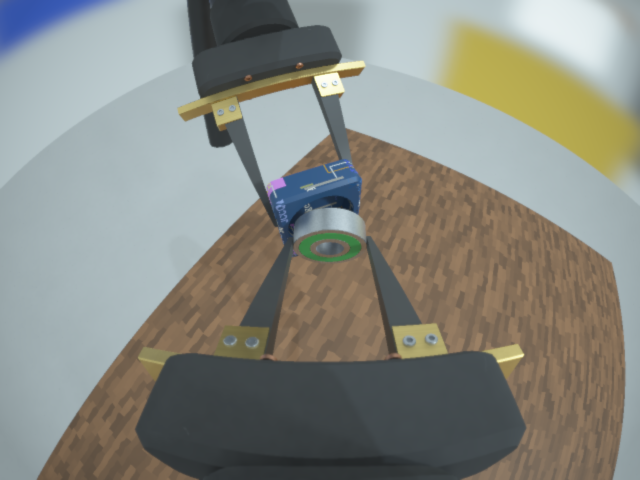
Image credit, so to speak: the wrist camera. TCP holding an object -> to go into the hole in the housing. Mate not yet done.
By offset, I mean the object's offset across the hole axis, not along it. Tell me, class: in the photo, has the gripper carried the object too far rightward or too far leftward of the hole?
It has carried it too far rightward.
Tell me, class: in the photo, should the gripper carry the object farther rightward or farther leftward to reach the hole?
It should carry it farther leftward.
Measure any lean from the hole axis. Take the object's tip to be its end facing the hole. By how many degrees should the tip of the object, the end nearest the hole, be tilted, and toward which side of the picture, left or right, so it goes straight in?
22° to the left
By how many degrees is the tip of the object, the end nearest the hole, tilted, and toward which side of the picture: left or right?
22° to the right
